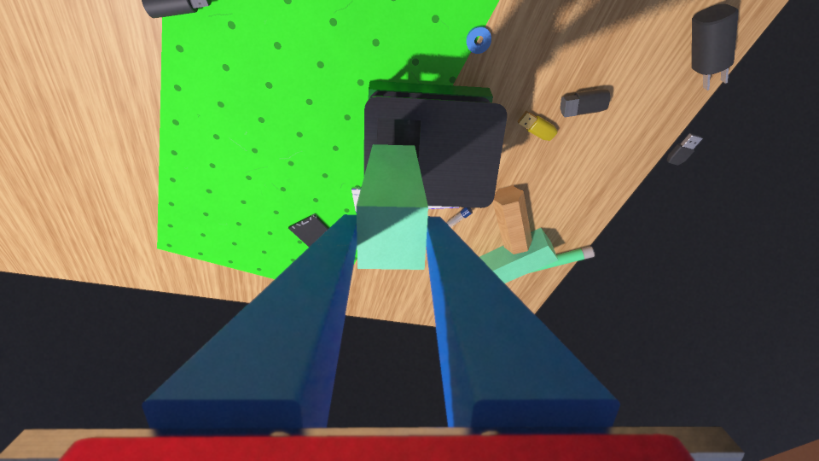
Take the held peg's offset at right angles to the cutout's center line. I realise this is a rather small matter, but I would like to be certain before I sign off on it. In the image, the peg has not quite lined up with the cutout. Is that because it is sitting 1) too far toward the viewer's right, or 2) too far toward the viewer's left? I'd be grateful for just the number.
2

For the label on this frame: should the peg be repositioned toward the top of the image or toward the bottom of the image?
Top

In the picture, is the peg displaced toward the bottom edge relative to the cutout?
Yes
